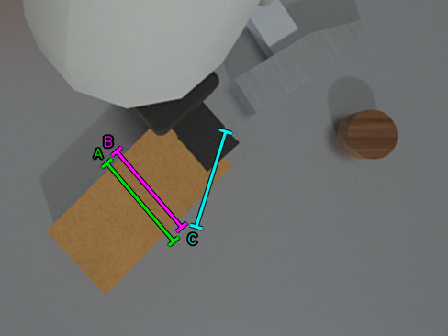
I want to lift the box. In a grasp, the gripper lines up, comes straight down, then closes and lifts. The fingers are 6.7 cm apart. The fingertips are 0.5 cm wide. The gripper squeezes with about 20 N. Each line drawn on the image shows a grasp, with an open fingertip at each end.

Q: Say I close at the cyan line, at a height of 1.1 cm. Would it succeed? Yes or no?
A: No
